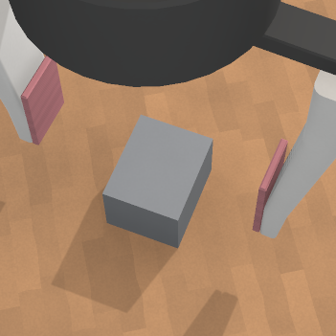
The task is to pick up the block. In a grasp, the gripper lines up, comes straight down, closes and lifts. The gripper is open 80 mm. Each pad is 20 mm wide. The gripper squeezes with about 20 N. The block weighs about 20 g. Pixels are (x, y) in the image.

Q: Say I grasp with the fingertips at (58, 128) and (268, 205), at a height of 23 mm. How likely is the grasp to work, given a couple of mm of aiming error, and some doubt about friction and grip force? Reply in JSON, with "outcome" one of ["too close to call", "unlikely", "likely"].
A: {"outcome": "too close to call"}
